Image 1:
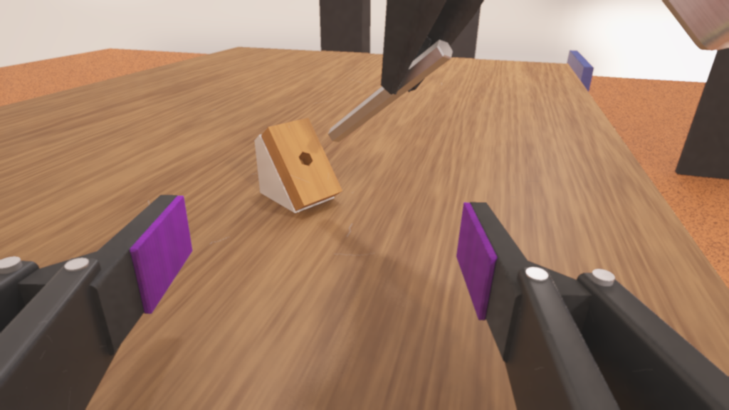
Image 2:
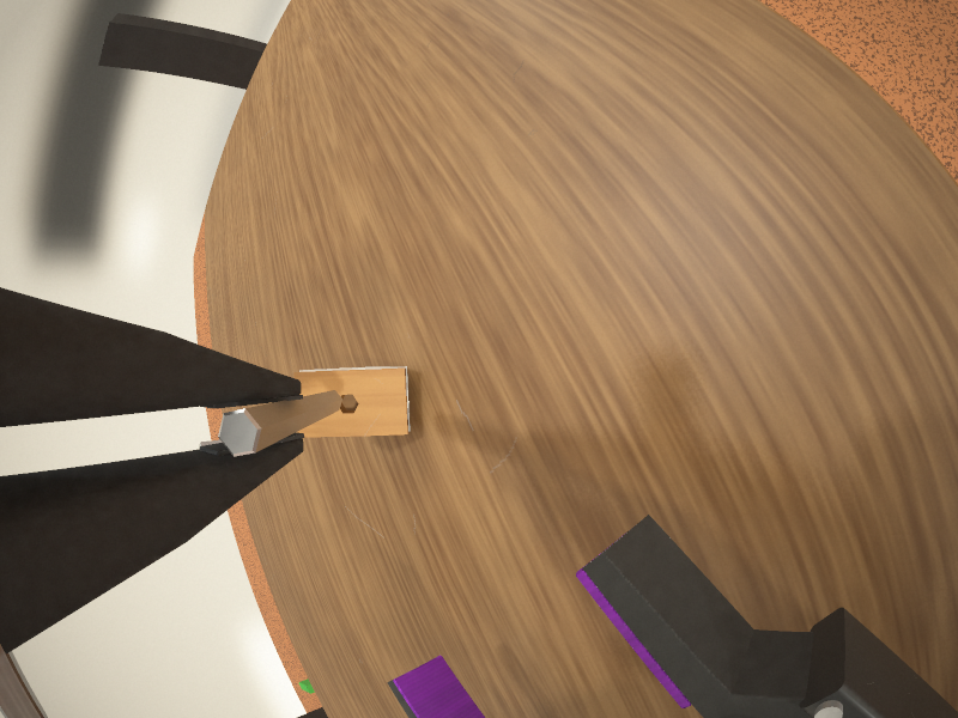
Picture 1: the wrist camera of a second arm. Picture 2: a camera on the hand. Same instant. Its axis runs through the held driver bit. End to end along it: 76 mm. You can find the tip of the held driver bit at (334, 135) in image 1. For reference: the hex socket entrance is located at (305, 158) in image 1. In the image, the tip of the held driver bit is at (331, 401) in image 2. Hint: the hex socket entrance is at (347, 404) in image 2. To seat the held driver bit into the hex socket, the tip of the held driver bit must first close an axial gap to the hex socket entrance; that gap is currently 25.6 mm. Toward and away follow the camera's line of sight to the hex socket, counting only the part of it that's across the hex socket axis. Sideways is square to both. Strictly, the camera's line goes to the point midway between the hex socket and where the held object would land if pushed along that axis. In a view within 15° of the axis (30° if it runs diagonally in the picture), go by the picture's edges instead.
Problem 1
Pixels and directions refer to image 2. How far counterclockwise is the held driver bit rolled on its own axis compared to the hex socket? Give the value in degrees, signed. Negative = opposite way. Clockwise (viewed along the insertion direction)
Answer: 10
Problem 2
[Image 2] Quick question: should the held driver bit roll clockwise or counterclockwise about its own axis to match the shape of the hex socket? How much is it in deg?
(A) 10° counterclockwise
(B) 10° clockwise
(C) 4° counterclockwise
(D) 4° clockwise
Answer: B
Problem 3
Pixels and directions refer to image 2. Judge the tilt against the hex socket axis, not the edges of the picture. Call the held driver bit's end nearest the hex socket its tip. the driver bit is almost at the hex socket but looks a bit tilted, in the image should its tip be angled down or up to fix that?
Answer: its tip should be angled up.
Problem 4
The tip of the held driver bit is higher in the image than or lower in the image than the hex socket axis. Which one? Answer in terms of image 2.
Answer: higher
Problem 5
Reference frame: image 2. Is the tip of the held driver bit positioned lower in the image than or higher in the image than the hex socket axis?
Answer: higher
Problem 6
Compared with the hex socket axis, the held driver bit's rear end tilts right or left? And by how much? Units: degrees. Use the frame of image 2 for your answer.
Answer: right, 1°
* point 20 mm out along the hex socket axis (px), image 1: (323, 143)
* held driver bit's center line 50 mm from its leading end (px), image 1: (399, 85)
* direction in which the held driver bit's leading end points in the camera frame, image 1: [-0.58, 0.29, 0.76]
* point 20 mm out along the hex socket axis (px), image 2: (338, 410)
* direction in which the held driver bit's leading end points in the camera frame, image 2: [-0.16, 0.04, 0.99]
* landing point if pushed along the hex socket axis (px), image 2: (345, 394)
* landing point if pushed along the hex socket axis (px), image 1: (310, 155)
